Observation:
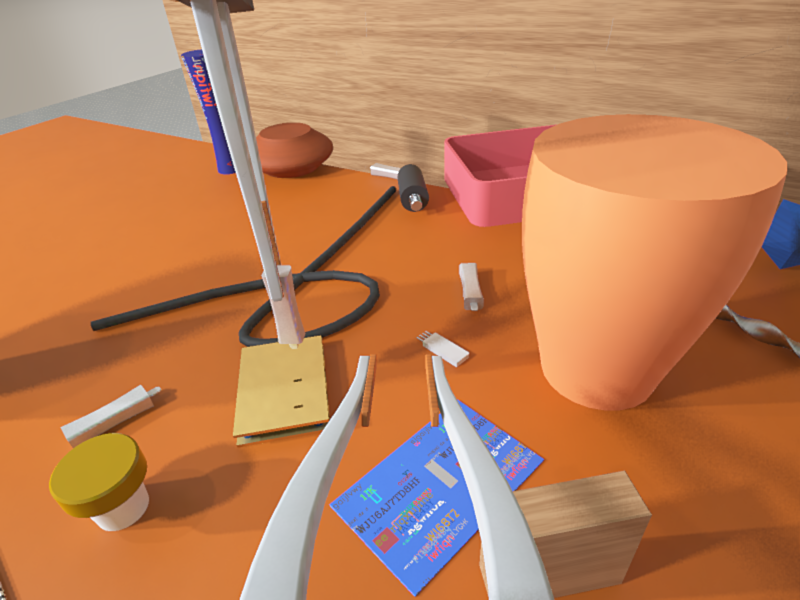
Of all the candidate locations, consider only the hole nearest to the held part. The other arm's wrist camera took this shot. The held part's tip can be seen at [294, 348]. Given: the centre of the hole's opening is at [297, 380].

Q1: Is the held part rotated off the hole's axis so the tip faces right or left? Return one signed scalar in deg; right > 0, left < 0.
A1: 0.0

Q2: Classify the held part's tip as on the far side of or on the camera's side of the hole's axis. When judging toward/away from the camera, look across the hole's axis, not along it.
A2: Far side

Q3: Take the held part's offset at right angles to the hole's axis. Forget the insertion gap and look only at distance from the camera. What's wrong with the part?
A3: Too far from the camera.

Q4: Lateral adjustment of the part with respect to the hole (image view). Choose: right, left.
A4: Left

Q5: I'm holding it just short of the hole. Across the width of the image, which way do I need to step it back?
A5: To the left.

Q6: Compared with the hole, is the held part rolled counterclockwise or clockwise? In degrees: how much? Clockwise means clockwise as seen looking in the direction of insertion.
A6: Hard to tell from this view: somewhere between 23.0 degrees clockwise and 17.0 degrees counterclockwise. I'd look again from closer, or from another side.

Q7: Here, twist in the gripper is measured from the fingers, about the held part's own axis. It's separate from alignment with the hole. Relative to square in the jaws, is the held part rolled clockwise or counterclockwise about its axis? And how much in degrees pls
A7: Unclear from this view: somewhere between 26.0 degrees clockwise and 14.0 degrees counterclockwise. A closer look or another angle would help.

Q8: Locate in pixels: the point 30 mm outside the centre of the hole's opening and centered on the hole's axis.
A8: [287, 339]

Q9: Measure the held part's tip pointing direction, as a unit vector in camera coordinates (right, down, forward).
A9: [0.05, 0.80, 0.60]

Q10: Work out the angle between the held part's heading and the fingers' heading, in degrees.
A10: 11.1

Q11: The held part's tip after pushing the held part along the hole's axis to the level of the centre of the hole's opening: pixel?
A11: [301, 377]

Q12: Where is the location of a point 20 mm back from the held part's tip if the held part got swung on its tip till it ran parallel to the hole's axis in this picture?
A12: [287, 318]
